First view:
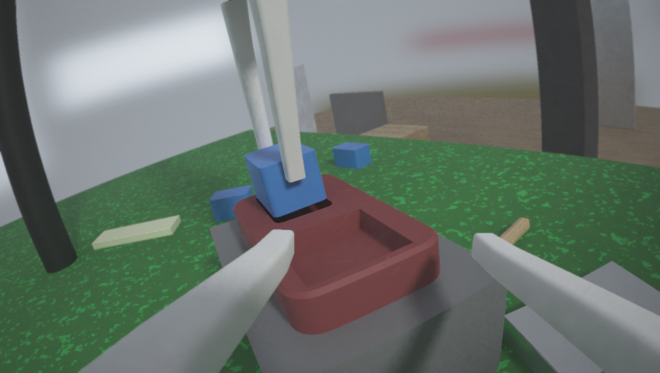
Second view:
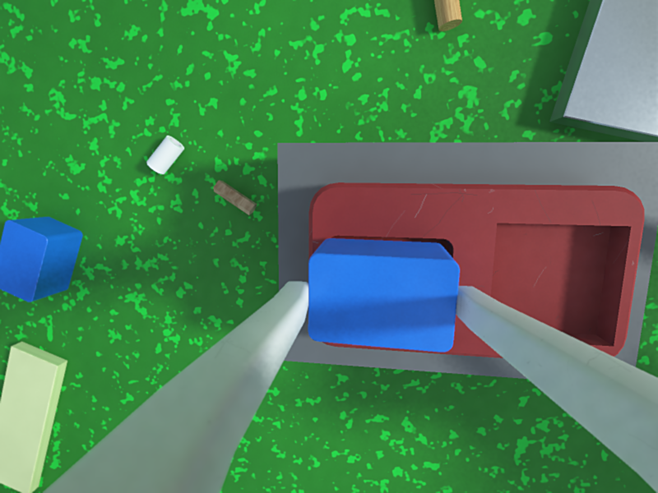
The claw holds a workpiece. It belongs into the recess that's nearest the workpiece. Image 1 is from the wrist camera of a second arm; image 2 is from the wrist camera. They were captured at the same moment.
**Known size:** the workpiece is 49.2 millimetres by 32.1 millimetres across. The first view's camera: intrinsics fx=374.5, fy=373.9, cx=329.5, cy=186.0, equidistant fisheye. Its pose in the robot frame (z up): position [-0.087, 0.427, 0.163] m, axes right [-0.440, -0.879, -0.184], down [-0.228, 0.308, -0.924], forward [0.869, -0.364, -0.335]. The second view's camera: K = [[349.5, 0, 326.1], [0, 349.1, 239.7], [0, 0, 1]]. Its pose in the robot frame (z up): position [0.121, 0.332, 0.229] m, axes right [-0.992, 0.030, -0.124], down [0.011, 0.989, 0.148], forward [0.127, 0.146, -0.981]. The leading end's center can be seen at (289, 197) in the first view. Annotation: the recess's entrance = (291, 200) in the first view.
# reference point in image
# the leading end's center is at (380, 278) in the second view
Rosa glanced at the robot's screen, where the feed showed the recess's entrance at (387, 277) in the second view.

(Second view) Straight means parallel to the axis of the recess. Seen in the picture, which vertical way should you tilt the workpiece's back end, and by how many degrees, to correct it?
Up, 2.3°
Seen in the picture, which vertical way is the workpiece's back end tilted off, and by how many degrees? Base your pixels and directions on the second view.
Down, 2.3°
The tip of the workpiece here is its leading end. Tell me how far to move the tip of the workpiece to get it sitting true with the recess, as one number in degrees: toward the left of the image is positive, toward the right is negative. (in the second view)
1.5°
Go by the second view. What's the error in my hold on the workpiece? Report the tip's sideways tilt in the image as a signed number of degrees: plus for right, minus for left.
1.5°
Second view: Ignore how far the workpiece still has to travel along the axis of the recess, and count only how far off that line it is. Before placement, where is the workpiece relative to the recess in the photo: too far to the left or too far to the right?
It's too far to the left.
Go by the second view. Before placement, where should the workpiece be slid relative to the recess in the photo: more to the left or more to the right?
It should be slid more to the right.
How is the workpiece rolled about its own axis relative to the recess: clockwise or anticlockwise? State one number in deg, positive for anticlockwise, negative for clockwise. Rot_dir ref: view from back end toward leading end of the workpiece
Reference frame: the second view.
-0.5
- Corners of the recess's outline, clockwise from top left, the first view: (254, 198), (303, 182), (334, 204), (276, 224)
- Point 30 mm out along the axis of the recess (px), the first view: (279, 153)
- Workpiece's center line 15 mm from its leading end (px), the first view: (282, 174)
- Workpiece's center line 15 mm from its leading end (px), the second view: (380, 289)
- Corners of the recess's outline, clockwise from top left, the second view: (327, 235), (454, 239), (448, 320), (326, 313)
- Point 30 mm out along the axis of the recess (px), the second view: (392, 300)
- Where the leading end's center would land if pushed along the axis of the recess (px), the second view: (380, 277)
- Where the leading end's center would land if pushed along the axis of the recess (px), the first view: (289, 199)
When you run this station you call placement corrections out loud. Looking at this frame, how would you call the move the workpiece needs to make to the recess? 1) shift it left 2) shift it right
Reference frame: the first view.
2
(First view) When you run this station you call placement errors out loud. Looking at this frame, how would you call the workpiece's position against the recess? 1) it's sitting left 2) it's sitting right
1
